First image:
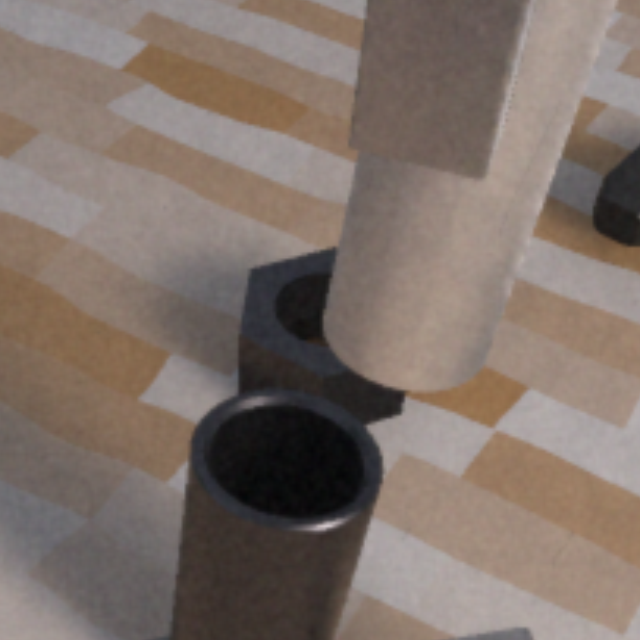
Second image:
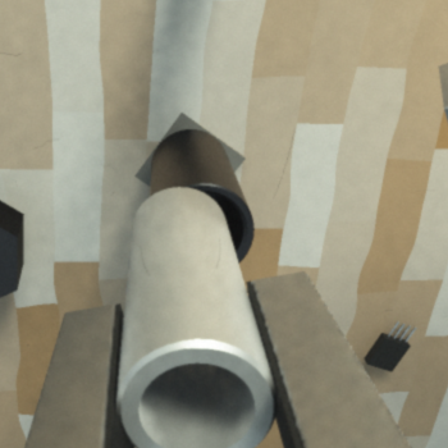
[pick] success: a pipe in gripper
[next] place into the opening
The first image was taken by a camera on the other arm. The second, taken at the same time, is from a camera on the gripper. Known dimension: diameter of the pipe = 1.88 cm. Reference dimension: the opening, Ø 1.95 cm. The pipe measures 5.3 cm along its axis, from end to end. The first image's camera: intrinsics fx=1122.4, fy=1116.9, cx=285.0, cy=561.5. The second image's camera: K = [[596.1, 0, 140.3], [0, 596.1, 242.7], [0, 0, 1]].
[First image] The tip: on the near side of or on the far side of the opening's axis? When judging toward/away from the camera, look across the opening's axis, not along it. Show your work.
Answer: The first image: tip at (405, 334), opening at (288, 454)
The second image: tip at (179, 232), opening at (202, 233)
Let g be the gap along the axis, d the offset away from the first image's camera, and s the offset to the right in the first image
s ≈ 10.1 mm
In the first image it looks 15.8 mm out along the axis: 0.71 g + 0.71 d - 0.04 s = 15.8
In the second image it looks -4.4 mm across the axis (right is positive): -0.99 d - 0.1 s = -4.4
Solving: g = 19.4 mm, d = 3.4 mm
Final answer: far side
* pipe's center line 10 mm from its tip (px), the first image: (426, 260)
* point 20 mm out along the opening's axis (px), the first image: (313, 328)
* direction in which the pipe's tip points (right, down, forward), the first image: [-0.14, 0.62, 0.77]
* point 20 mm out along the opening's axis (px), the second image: (209, 272)
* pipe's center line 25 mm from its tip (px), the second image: (185, 294)
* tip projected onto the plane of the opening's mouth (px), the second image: (175, 198)
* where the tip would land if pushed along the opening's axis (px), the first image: (371, 454)
